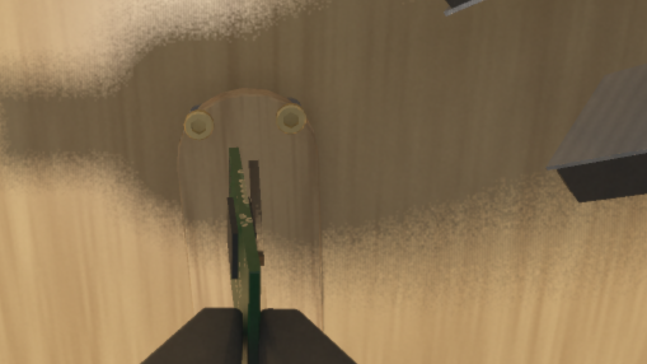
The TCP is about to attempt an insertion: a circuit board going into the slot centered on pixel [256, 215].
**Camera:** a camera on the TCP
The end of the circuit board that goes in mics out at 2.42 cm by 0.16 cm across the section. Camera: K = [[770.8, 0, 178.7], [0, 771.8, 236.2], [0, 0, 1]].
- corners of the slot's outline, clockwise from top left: (248, 160), (258, 159), (264, 266), (255, 266)
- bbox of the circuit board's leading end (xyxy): [228, 146, 238, 269]
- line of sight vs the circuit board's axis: 29.8 degrees
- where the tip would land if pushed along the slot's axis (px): (237, 155)
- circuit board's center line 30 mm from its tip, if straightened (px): (228, 297)
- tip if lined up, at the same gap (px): (257, 278)
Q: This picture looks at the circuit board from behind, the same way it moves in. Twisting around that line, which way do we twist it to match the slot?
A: Counterclockwise.
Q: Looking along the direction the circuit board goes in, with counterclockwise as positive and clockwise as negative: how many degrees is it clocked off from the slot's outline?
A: -3.9°
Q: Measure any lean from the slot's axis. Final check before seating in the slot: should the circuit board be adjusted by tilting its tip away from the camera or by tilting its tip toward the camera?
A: It should be adjusted by tilting its tip 5.8° away from the camera.
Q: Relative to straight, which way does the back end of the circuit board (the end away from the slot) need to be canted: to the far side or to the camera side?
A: Camera side
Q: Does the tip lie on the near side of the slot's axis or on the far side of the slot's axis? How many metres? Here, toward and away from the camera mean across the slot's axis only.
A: near side, 0.013 m
